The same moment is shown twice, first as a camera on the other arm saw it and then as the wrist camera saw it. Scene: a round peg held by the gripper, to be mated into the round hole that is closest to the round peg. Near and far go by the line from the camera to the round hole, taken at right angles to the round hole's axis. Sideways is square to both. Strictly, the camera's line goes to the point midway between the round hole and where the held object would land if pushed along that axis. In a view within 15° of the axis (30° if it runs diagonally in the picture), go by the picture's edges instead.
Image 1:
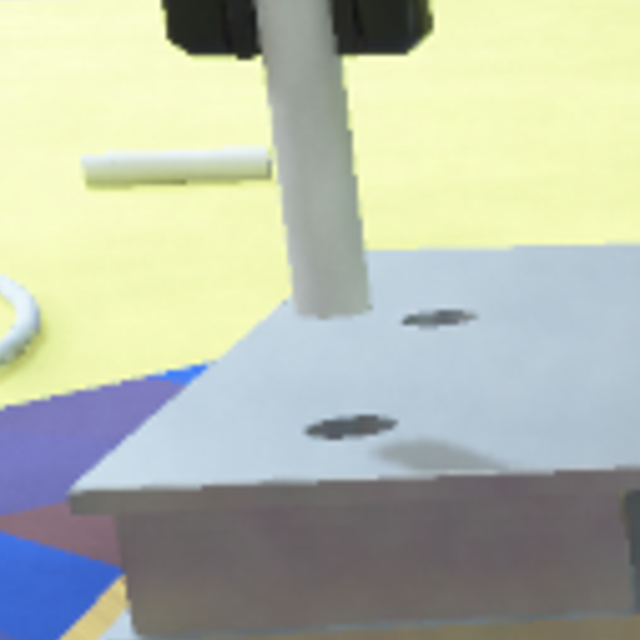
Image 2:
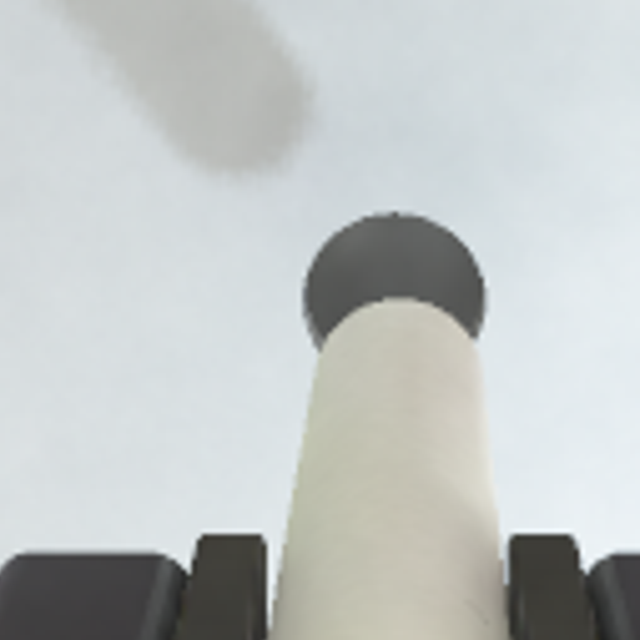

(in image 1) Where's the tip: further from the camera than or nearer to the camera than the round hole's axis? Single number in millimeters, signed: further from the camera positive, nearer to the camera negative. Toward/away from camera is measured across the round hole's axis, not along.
0.1
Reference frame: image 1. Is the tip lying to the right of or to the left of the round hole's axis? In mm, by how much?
left, 0.2 mm
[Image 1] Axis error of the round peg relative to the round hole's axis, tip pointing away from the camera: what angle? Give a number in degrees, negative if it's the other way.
1.5
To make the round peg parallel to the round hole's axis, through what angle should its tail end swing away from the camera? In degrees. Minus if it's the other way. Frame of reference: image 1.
1.5
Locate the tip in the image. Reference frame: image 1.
(333, 310)
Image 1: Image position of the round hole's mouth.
(351, 427)
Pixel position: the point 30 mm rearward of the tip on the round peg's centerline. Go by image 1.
(301, 48)
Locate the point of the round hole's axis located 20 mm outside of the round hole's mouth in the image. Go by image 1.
(328, 260)
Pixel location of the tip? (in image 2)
(399, 381)
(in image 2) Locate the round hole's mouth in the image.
(394, 302)
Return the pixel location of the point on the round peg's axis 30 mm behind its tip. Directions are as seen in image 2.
(389, 632)
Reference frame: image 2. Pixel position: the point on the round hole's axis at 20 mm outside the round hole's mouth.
(395, 420)
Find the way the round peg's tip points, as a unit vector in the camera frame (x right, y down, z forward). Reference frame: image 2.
[0.02, -0.19, 0.98]
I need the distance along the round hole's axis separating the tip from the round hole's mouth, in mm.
14.1 mm
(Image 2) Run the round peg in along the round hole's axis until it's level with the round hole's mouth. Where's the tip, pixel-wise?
(397, 303)
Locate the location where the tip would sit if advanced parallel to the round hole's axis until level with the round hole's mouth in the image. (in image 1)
(349, 427)
